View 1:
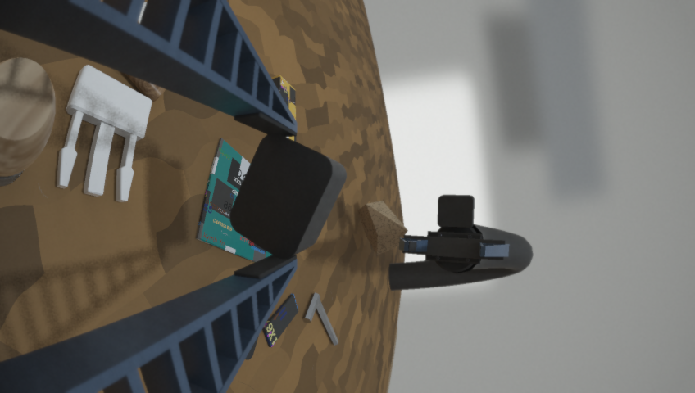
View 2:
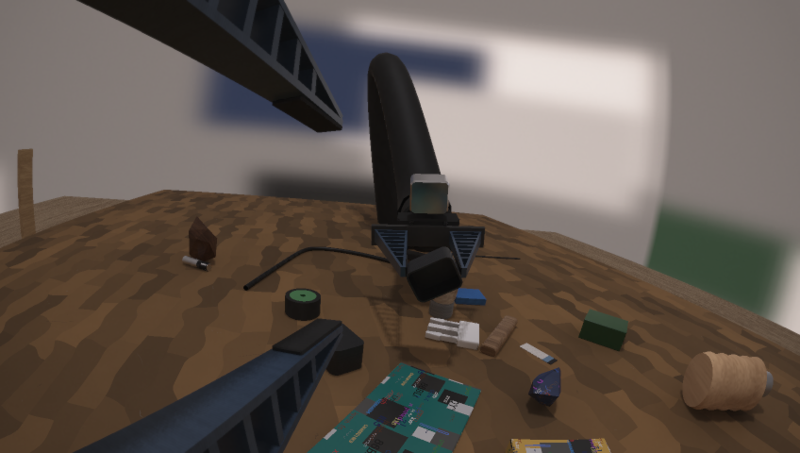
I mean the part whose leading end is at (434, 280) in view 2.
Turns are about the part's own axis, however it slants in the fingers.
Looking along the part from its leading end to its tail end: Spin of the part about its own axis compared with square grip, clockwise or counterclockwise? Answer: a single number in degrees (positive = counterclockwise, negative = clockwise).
+26
